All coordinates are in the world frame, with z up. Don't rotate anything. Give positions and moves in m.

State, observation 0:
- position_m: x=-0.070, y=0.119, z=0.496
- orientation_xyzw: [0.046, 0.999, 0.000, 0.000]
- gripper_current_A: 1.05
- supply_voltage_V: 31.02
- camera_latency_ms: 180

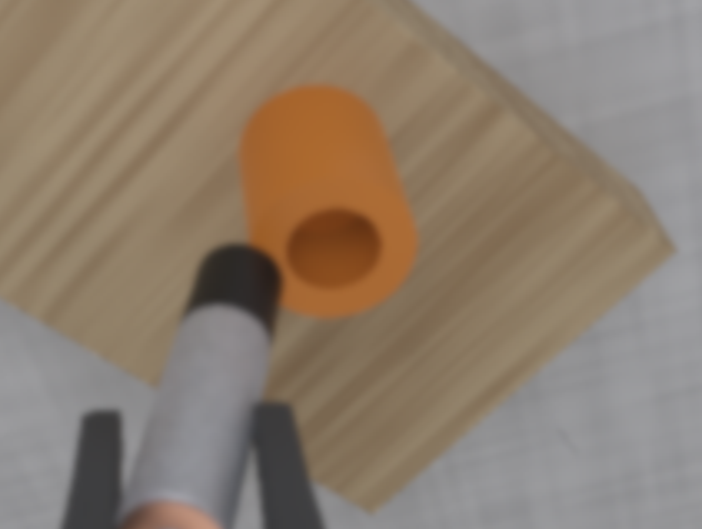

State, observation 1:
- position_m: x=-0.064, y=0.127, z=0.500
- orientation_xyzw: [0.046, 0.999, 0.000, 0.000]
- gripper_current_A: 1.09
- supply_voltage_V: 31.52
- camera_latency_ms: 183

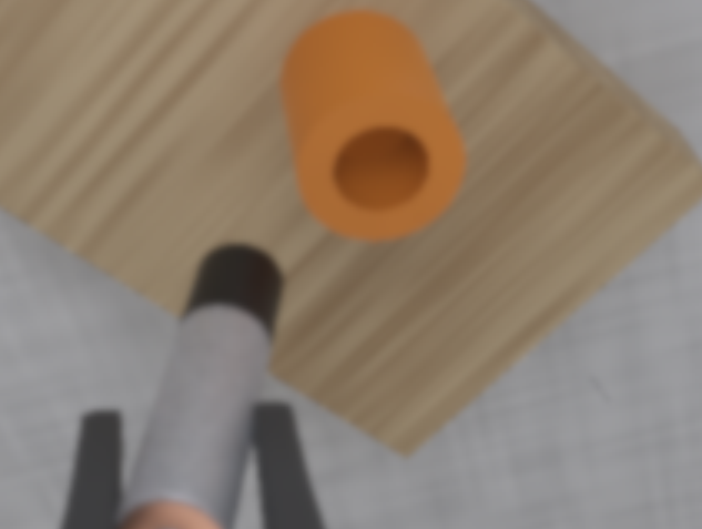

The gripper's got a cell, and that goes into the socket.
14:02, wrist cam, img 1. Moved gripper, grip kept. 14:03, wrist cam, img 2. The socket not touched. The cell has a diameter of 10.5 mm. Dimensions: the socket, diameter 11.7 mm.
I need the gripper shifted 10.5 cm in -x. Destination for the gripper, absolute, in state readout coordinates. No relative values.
x=-0.169, y=0.127, z=0.500
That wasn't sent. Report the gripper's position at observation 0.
x=-0.070, y=0.119, z=0.496
